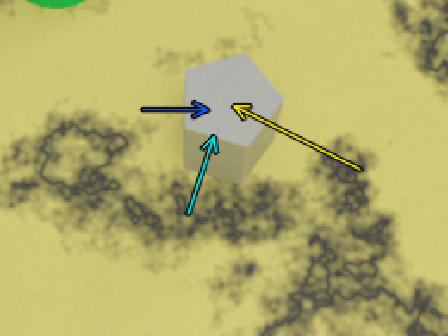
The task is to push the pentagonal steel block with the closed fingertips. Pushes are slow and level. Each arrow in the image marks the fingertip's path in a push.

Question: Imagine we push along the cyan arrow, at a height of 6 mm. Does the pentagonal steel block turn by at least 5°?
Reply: Yes.
